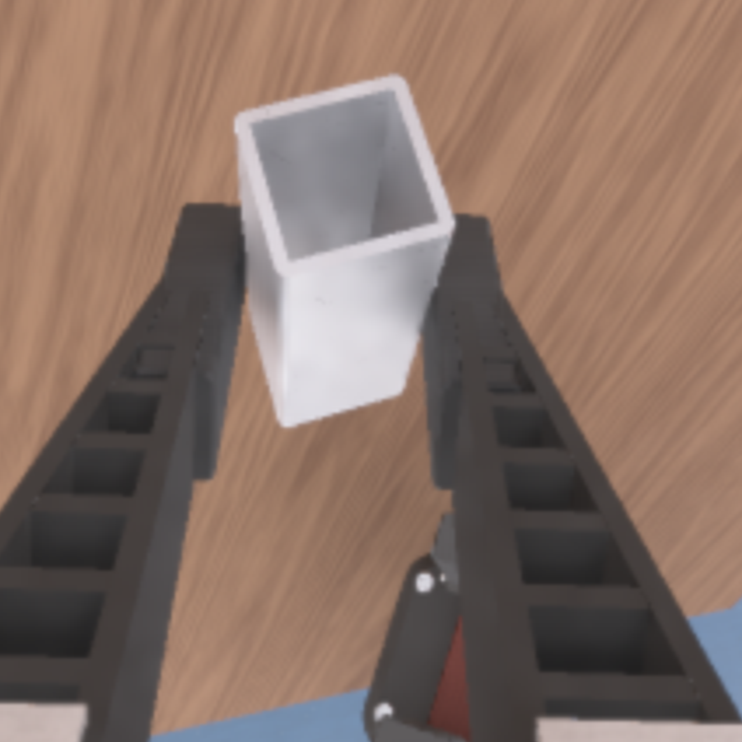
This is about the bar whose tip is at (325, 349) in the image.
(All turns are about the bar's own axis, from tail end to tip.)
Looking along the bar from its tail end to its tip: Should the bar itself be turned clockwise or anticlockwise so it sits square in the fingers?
Clockwise
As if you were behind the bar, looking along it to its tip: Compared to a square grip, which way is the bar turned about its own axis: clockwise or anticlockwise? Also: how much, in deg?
19 degrees anticlockwise
